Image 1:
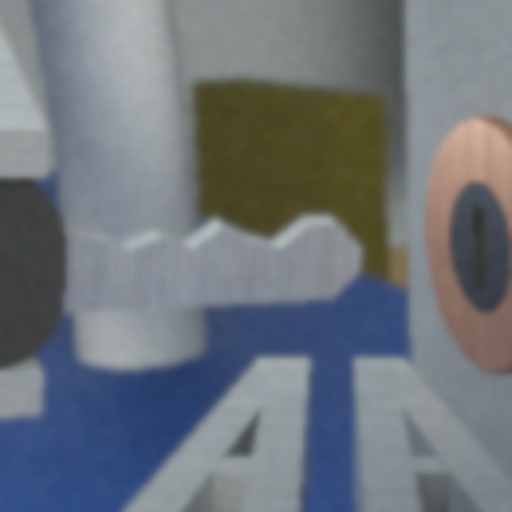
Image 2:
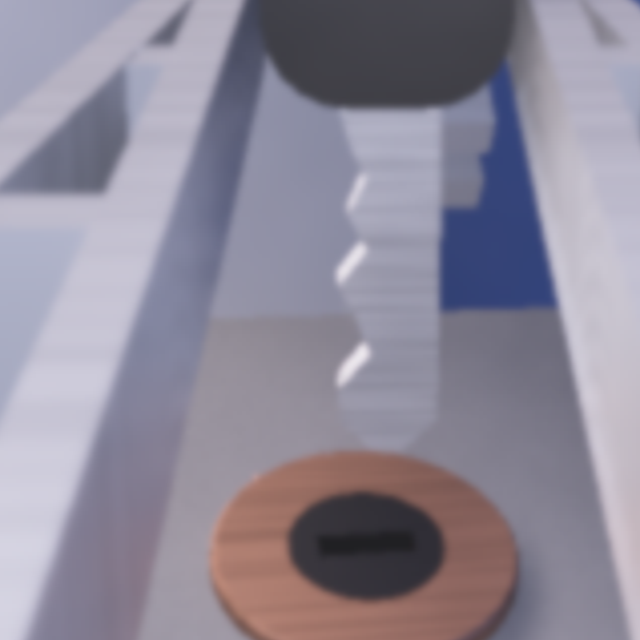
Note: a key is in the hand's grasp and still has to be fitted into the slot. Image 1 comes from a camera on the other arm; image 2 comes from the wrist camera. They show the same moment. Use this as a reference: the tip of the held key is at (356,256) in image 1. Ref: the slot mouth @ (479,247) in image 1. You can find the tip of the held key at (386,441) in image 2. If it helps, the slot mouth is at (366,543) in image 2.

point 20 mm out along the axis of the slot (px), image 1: (311,266)
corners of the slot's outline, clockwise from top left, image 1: (473,205), (485,209), (485,289), (474,284)
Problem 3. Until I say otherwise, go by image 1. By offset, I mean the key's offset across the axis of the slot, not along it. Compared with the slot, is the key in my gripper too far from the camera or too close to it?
It's too far from the camera.
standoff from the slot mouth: 13.5 mm
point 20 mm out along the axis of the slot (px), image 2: (383,354)
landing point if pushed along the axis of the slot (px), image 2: (374,569)
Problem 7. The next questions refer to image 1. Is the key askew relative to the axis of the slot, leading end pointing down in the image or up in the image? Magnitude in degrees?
4° down
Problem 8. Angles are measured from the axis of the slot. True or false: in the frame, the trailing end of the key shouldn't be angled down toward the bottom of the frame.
False
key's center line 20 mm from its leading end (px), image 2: (387,234)
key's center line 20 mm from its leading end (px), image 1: (179,262)
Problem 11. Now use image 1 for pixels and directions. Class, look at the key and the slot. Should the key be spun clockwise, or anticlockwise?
anticlockwise
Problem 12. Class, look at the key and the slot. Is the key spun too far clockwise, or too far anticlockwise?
clockwise
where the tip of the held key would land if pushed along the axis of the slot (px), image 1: (465,244)
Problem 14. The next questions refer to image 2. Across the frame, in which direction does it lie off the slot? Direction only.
right
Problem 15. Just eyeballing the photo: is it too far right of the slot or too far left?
It's too far right.
